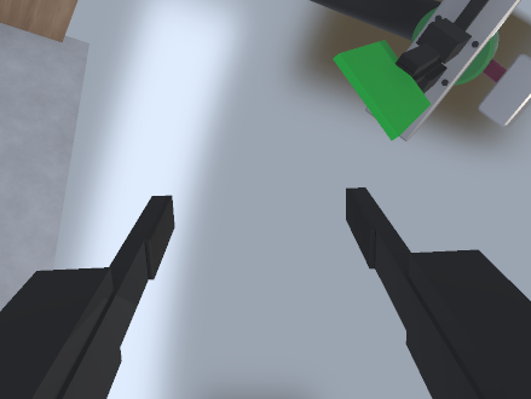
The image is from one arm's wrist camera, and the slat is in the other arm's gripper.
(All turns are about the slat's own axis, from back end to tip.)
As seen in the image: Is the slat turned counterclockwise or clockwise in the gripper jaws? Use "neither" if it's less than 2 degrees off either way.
clockwise

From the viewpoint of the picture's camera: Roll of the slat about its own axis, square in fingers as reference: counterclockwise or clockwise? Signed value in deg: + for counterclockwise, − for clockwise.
-17.7
